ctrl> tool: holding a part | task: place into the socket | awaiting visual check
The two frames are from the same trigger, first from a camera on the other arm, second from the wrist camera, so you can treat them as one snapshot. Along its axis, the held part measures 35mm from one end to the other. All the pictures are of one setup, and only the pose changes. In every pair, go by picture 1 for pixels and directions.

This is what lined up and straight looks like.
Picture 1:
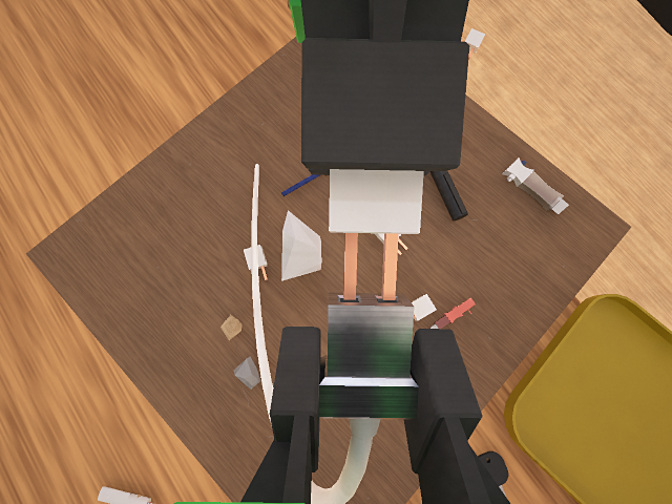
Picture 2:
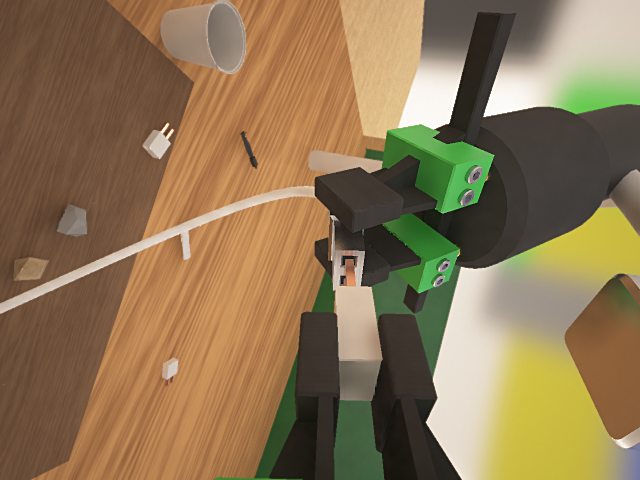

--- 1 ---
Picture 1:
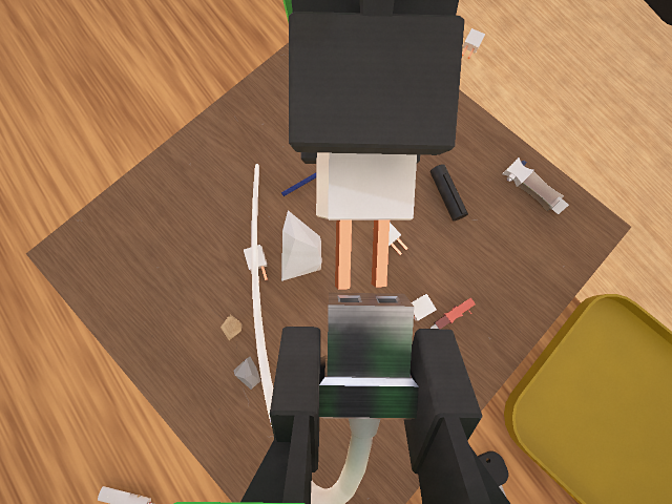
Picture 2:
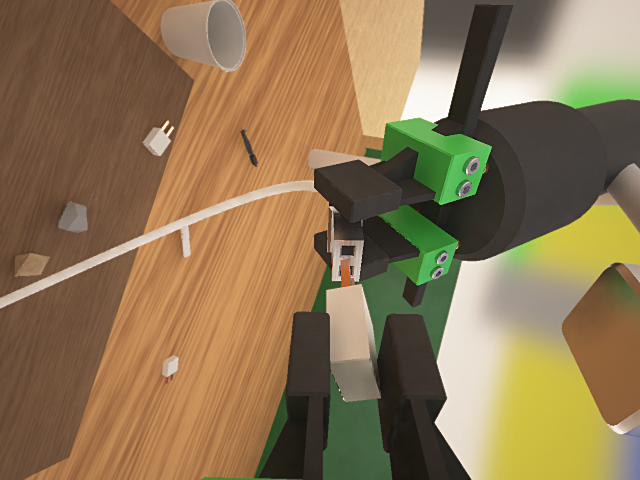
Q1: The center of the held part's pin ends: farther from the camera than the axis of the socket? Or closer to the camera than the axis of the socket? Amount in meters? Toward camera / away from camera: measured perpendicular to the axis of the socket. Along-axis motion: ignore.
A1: 0.0004 m closer
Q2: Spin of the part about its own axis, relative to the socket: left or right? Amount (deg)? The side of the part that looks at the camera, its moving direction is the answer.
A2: 16° right
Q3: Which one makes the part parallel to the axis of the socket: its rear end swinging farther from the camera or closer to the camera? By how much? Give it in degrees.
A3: 0°
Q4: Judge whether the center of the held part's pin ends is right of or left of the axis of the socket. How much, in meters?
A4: 0.0017 m left
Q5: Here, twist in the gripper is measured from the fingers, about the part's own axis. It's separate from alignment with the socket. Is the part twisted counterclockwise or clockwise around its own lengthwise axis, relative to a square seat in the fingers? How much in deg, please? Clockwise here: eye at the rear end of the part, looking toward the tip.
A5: 16° counterclockwise
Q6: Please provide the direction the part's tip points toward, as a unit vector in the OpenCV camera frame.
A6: [-0.02, 0.99, 0.17]
